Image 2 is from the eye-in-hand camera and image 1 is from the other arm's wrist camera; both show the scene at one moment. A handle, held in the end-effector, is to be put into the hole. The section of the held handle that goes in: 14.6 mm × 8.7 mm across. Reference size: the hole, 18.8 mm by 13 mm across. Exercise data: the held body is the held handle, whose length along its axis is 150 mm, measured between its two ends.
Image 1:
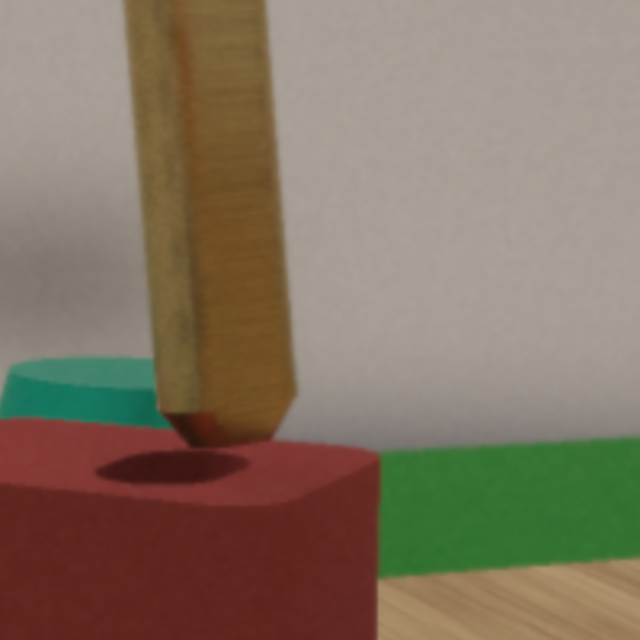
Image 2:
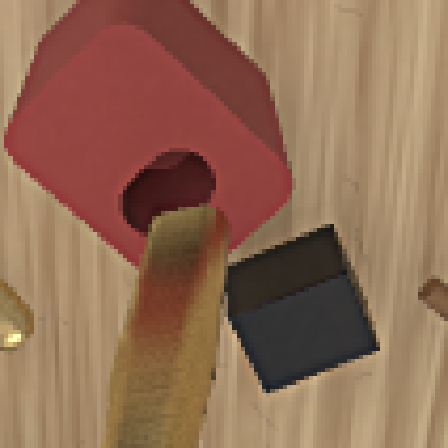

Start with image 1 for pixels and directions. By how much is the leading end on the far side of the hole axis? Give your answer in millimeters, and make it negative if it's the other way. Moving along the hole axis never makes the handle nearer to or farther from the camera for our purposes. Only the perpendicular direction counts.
-2.9
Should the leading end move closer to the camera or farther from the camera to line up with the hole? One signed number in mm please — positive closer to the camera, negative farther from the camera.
-2.9
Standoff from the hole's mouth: 3.1 mm
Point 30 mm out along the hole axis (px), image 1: [176, 160]
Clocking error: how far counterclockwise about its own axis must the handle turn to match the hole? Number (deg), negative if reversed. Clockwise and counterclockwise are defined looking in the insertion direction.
32
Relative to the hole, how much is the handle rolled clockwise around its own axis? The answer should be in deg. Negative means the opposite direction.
32
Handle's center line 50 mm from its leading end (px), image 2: [169, 337]
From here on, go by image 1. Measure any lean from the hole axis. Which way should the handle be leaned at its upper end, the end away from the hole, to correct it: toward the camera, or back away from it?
Toward the camera
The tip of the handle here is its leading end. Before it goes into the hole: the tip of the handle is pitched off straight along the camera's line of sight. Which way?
Toward the lens
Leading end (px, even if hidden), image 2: [191, 224]
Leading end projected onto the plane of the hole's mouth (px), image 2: [190, 217]
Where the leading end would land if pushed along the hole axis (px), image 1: [230, 473]
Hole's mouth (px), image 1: [173, 467]
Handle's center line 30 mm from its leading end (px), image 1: [205, 131]
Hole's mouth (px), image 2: [167, 193]
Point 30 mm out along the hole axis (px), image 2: [166, 263]
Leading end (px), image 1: [231, 442]
